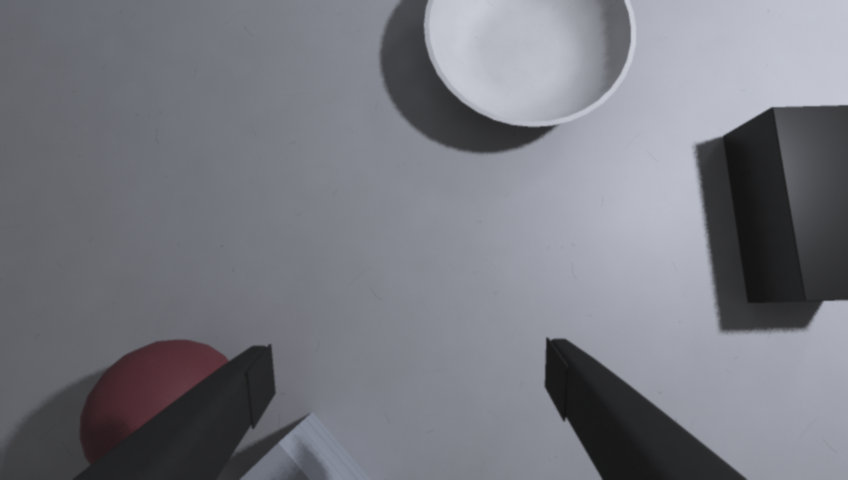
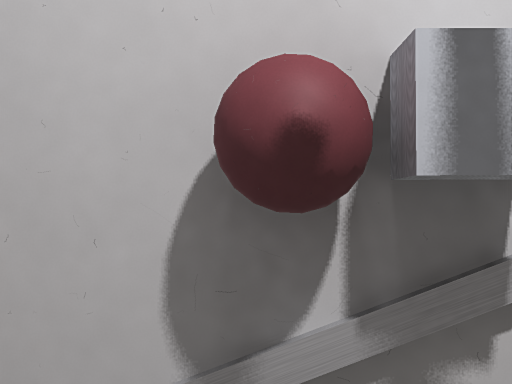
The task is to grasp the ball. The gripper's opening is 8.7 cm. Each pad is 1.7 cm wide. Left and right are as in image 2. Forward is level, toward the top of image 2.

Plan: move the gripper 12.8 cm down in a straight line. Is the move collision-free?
No
